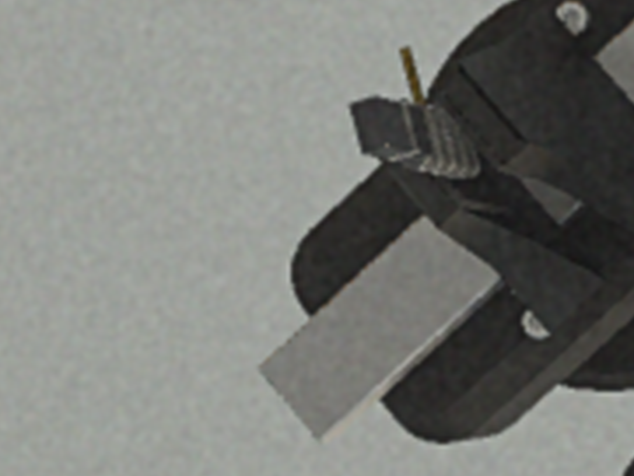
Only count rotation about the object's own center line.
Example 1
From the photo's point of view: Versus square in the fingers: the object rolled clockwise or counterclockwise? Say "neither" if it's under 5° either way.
Clockwise
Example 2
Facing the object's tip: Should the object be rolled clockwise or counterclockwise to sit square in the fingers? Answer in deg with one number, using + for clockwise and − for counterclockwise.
-26
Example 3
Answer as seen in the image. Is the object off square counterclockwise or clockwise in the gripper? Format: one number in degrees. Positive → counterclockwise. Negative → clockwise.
-26
